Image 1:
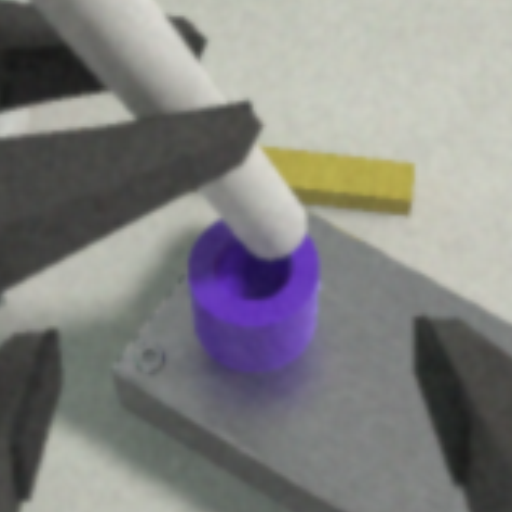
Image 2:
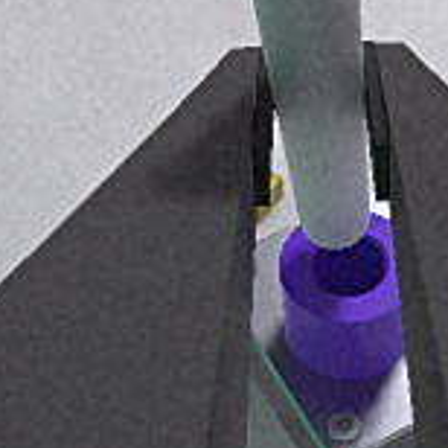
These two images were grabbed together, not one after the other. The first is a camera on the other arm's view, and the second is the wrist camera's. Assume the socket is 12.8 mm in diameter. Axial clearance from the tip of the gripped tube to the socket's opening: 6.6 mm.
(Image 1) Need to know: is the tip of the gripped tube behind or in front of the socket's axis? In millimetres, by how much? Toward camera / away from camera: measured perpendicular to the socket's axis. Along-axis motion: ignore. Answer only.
4.4 mm behind
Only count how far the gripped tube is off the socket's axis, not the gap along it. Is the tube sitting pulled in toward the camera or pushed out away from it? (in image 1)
Pushed out away from the camera, 4.4 mm.
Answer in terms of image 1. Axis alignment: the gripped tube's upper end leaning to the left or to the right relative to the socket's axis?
left
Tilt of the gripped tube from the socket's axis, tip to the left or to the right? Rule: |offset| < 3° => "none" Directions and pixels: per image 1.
right
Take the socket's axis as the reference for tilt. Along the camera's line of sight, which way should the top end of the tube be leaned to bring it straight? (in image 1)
Away from the camera
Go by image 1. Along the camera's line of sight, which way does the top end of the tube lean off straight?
Toward the camera
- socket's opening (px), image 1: (253, 266)
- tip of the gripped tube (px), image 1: (274, 226)
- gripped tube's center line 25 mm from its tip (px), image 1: (228, 168)
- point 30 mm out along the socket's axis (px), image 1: (251, 174)
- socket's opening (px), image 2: (348, 263)
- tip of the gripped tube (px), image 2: (334, 215)
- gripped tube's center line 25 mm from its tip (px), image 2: (327, 162)
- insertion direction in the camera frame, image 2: [0.04, 0.74, 0.67]
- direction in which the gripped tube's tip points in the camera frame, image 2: [0.06, 0.49, 0.87]
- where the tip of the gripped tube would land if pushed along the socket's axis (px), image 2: (335, 238)
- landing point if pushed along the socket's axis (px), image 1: (274, 245)
